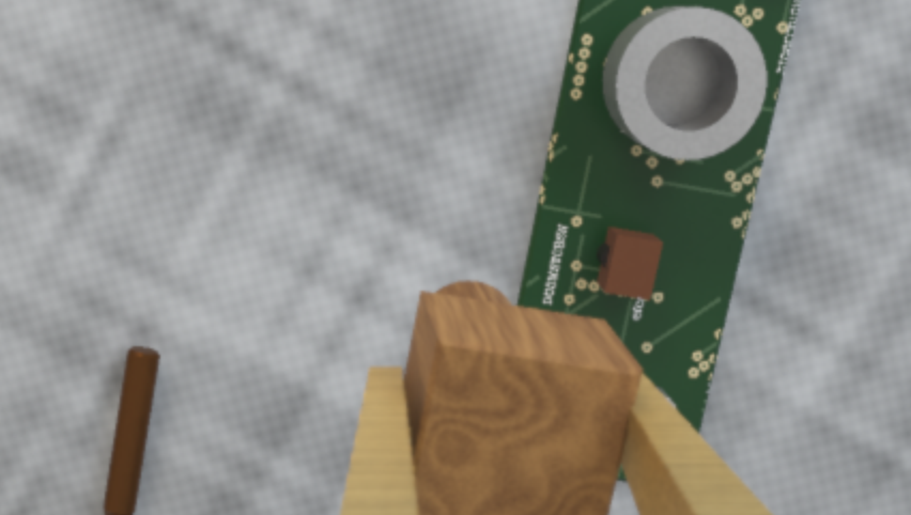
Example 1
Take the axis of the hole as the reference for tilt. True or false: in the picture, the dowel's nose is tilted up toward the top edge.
True

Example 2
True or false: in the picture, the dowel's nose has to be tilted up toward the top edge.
False

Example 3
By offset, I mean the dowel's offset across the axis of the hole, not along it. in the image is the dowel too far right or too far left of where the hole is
too far left

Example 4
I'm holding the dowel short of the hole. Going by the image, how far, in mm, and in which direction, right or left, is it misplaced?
34 mm, left

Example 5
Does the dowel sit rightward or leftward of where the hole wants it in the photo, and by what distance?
Leftward, 34 mm

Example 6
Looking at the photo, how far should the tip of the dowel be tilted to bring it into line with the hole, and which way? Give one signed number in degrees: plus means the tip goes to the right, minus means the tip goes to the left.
3°

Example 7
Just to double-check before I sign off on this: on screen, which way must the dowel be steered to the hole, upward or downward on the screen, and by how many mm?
Upward, 26 mm

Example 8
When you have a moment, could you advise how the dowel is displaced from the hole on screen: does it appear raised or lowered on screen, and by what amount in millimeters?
Lowered, 26 mm

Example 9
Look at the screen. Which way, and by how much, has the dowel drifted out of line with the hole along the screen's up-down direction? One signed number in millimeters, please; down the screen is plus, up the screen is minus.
+26 mm
